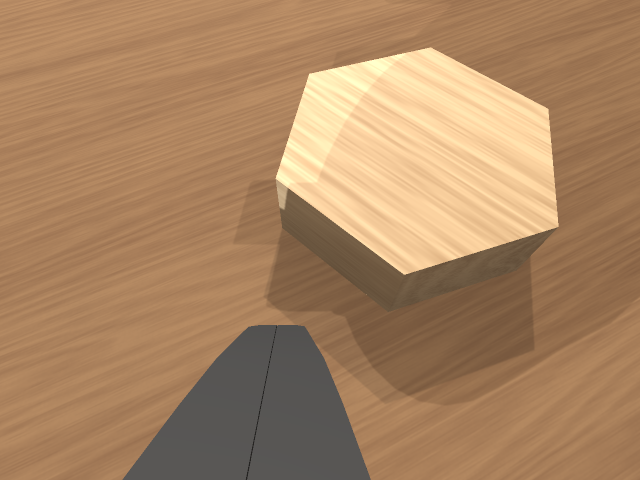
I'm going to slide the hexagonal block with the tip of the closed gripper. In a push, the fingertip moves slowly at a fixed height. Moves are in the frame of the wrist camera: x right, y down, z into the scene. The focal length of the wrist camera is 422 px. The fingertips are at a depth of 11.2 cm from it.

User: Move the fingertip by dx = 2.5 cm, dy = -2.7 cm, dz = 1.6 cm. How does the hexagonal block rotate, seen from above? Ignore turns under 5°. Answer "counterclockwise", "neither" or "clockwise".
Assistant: neither
